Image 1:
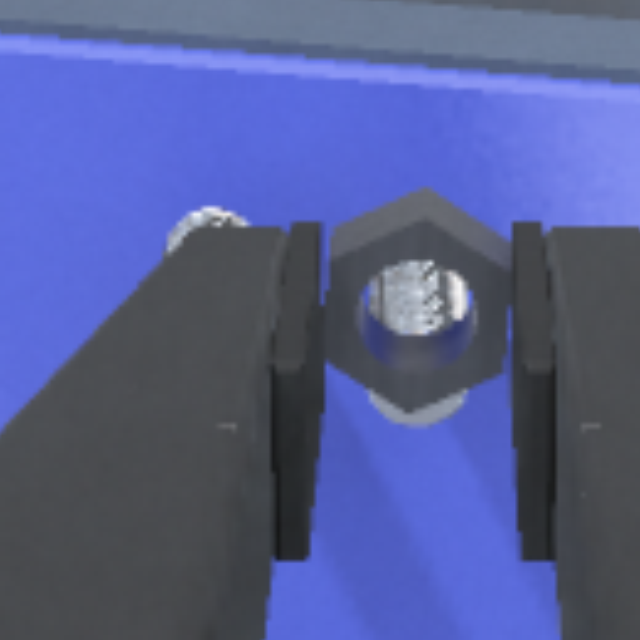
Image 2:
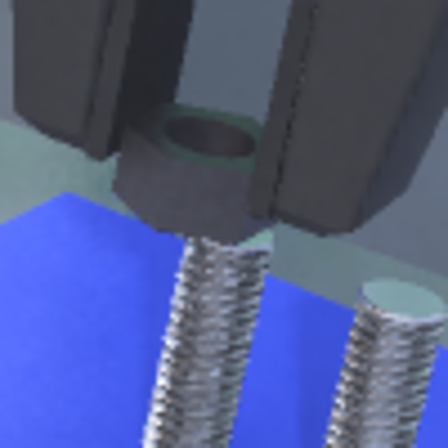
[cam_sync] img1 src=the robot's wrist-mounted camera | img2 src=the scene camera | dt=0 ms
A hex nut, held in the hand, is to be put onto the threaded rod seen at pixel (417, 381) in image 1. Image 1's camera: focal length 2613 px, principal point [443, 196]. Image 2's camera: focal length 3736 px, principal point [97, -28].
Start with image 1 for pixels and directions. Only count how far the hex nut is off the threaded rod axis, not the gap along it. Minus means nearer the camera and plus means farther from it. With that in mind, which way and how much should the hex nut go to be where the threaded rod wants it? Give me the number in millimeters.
+10.0 mm
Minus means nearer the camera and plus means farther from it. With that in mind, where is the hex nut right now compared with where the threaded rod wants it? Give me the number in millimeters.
-10.0 mm
